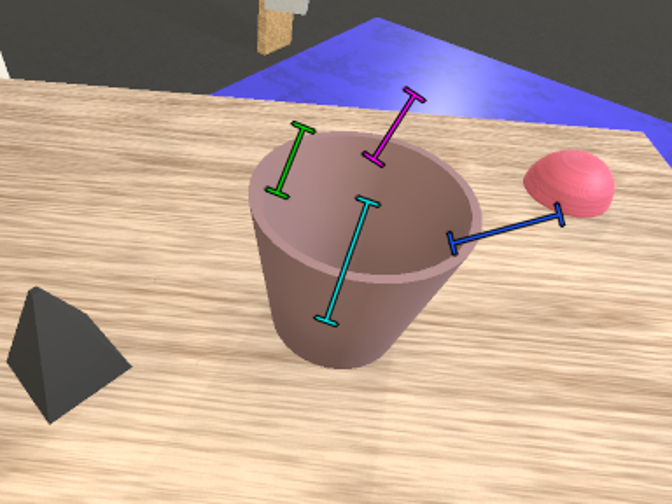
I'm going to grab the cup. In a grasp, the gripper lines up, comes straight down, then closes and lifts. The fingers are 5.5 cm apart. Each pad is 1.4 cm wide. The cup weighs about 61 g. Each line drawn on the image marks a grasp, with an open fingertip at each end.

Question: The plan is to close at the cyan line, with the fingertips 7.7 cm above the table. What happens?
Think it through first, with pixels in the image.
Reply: Open fingertips: [326, 320] and [368, 201]
Way in: clear.
Between the pads: nothing. They close 0.4 cm short of it.
Answer: The fingers miss it, and close on air.
